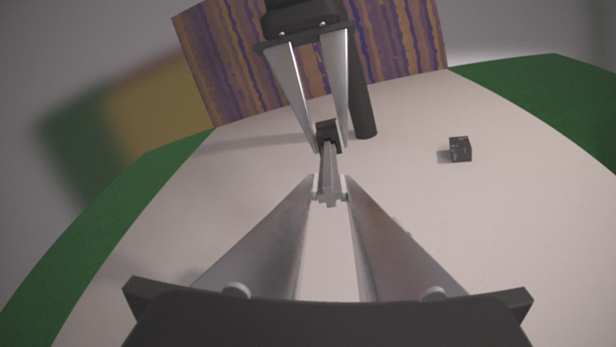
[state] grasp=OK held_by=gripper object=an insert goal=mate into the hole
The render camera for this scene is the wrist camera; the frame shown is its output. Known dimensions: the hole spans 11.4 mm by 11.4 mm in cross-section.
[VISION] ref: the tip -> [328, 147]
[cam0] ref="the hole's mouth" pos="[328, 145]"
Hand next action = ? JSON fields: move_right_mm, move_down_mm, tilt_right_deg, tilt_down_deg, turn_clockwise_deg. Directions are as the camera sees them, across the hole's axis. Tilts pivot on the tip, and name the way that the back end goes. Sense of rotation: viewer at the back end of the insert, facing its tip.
{"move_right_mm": 0.4, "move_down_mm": -0.3, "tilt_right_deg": 0, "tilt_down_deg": 0, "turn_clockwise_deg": 0}
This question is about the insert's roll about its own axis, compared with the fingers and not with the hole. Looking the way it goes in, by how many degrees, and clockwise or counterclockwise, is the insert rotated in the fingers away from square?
It's rotated 14° counterclockwise away from square.
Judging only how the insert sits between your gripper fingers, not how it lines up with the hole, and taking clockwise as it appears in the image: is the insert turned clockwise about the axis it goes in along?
No
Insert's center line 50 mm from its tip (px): [329, 168]
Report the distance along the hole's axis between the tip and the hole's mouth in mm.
Unclear when looking along the axis: roughly 0 to 18 mm. A side view would help.
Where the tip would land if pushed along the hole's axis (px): [328, 145]
